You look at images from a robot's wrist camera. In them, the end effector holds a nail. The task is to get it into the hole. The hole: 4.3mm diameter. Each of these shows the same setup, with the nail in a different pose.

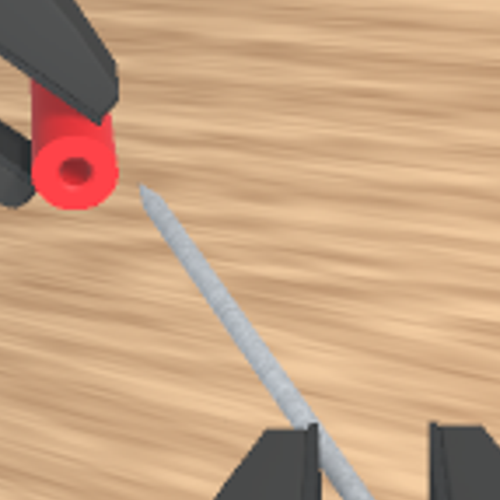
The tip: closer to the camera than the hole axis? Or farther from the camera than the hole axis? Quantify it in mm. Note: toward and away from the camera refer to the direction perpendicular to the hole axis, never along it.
Closer, 0.4 mm
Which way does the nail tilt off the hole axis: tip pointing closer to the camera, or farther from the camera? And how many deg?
Closer, 10.8°
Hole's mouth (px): (75, 173)

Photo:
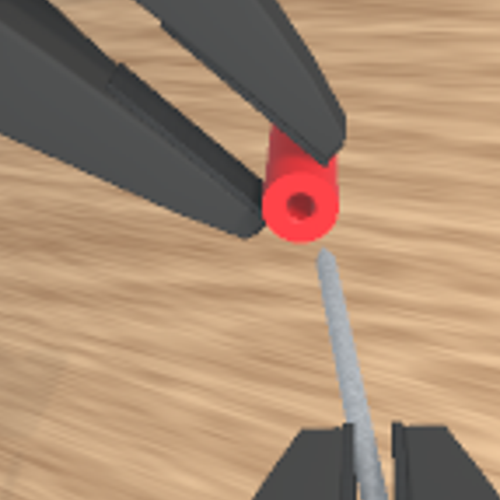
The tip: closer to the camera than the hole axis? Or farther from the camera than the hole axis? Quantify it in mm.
Farther, 2.1 mm
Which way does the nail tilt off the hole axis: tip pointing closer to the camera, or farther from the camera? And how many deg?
Farther, 0.4°
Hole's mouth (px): (300, 208)

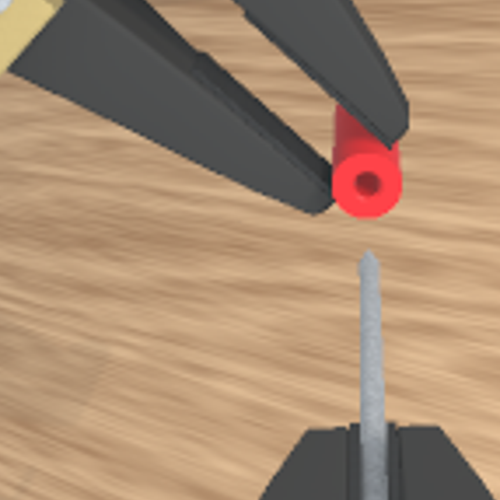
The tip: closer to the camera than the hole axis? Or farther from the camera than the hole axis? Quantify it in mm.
0.0 mm
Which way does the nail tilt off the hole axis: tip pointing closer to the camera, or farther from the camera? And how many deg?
0.0°
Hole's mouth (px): (367, 186)

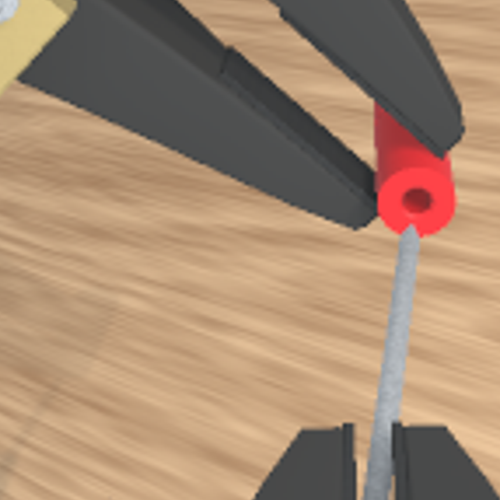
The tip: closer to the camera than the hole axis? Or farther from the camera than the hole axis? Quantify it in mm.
Farther, 0.9 mm
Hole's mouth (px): (416, 203)

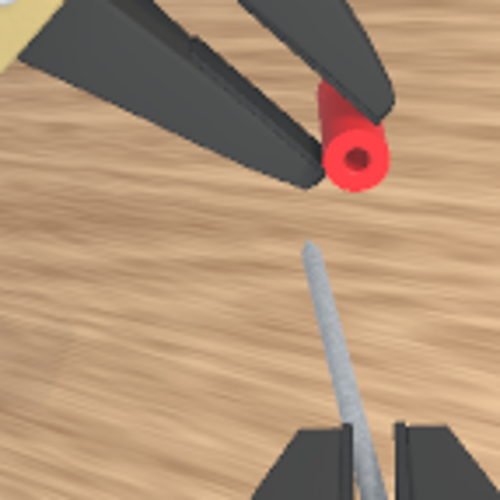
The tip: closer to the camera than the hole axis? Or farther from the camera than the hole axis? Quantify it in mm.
Closer, 4.8 mm
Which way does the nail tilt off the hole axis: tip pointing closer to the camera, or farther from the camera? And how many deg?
Closer, 1.8°
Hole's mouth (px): (357, 161)

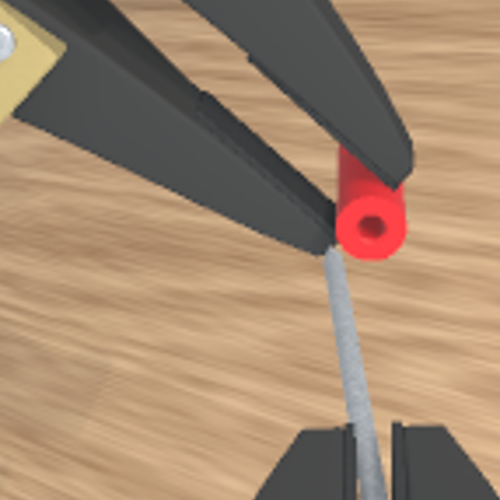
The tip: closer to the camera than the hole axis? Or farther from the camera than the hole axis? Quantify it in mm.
Closer, 7.1 mm
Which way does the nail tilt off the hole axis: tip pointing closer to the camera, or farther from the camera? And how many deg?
Closer, 0.3°
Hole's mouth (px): (371, 229)

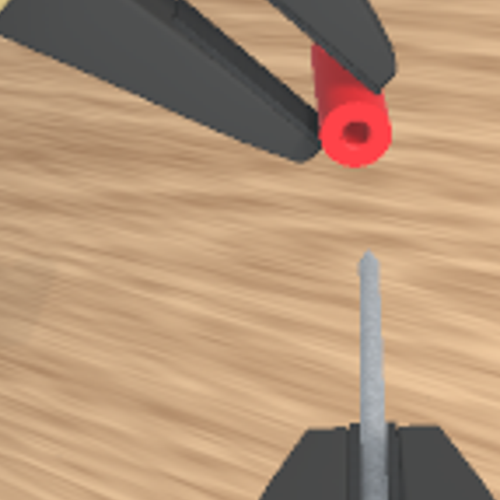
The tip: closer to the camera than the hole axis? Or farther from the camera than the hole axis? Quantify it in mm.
Farther, 5.9 mm
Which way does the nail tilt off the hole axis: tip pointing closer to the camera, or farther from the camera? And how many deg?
Farther, 6.1°
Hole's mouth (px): (356, 135)

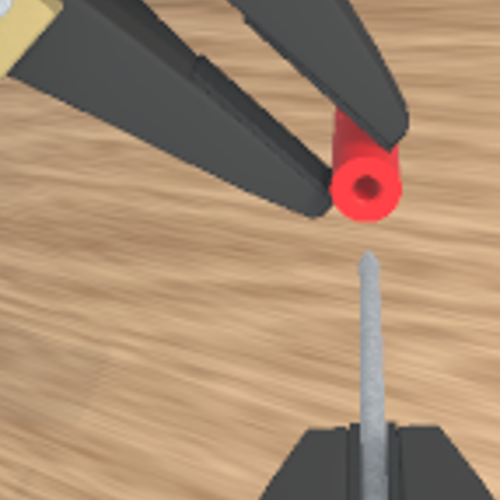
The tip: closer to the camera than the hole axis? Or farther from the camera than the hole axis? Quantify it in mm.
Closer, 0.7 mm
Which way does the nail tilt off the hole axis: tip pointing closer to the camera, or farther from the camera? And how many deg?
0.0°
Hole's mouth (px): (366, 190)
